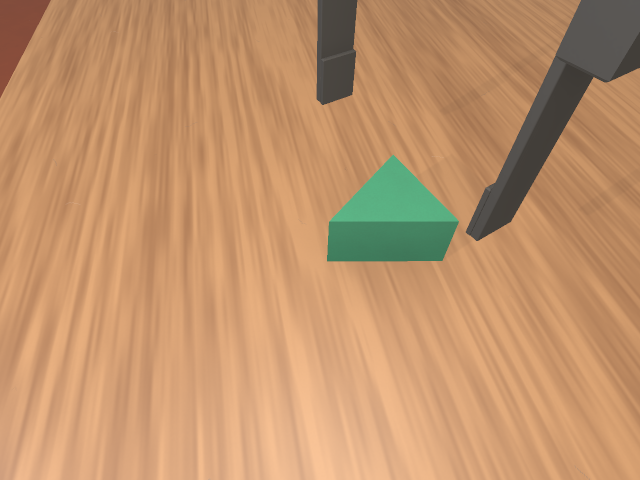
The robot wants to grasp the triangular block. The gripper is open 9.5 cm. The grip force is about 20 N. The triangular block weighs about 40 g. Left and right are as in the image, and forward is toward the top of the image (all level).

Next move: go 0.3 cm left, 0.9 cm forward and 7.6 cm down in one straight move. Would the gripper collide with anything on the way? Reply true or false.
true
